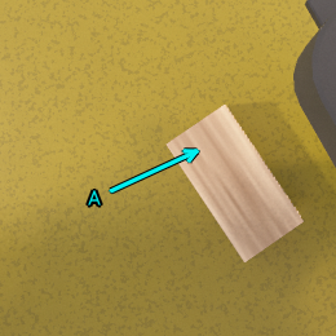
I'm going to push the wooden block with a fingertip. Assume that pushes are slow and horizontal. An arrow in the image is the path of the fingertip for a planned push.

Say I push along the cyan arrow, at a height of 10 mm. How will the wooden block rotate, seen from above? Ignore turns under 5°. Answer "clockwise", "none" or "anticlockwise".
clockwise
